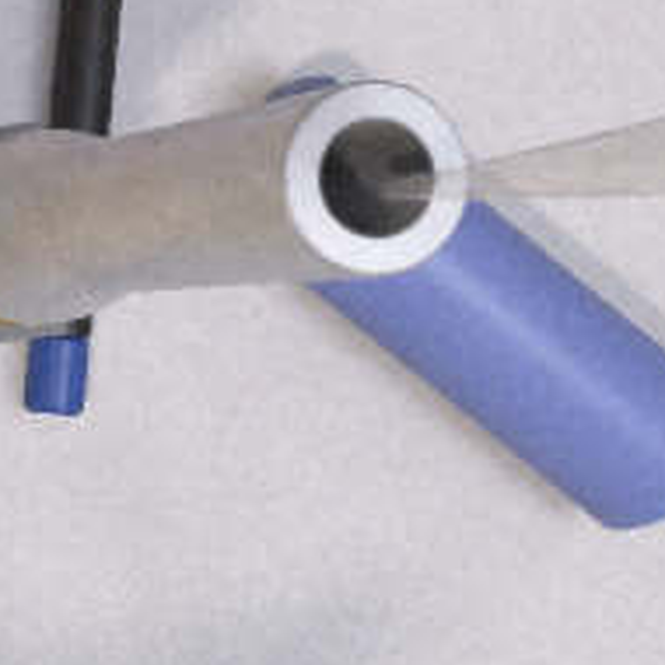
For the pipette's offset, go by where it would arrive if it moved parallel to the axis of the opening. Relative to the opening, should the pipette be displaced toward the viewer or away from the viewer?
Toward the viewer
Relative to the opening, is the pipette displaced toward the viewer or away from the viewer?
Away from the viewer
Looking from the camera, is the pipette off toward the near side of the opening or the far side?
Far side
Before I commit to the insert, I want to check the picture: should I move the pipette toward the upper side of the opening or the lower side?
Move it toward the upper side in the picture.
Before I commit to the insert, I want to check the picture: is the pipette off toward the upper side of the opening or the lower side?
It's off toward the lower side in the picture.
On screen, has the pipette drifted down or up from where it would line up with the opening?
Down
